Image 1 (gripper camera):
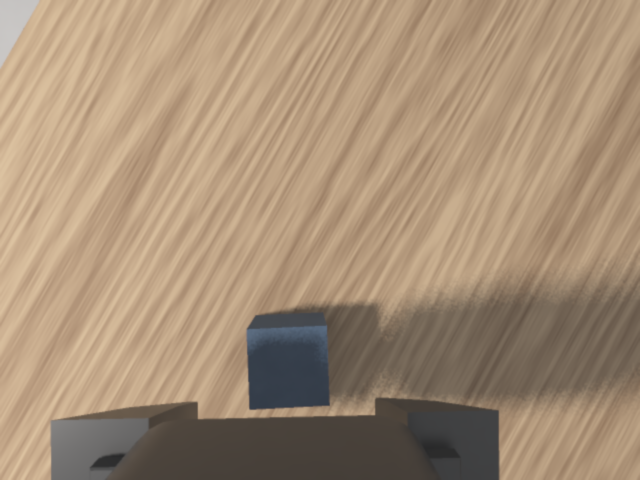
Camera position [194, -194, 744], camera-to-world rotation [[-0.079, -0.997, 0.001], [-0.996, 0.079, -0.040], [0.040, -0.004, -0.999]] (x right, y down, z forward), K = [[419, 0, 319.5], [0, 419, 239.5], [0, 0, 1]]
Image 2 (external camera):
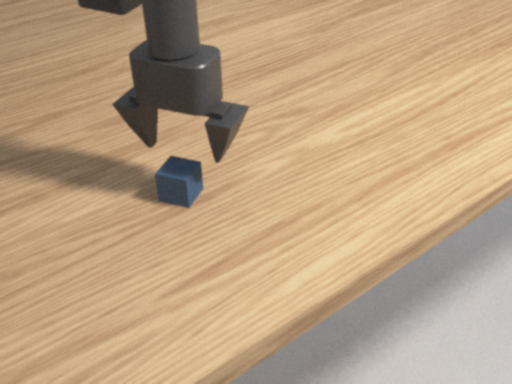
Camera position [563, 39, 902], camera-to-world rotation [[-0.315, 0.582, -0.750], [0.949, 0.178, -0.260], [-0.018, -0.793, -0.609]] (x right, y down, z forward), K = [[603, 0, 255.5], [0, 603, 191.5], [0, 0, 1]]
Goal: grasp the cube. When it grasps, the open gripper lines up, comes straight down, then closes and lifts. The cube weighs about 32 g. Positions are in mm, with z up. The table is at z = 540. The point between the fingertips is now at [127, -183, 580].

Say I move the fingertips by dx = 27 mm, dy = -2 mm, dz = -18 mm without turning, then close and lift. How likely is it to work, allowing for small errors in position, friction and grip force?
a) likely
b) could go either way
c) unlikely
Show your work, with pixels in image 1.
Open fingertips: [208, 335] and [368, 333]
Their height above the table: 22 mm
Way in: clear.
The fingers overlap it by 11 mm from their tips.
Width at the pads: 32 mm
Once gripped, the pads press on it head-on.
Weight: about 32 g
Center of mass: [289, 356], 13 mm horizontally from the middle of where it's gripped
The pads can hold that.
Answer: a

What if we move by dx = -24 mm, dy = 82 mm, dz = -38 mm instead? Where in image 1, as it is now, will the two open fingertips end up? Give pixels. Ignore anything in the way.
[46, 448] and [194, 445]

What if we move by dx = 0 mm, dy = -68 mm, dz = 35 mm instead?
[389, 441] and [605, 435]
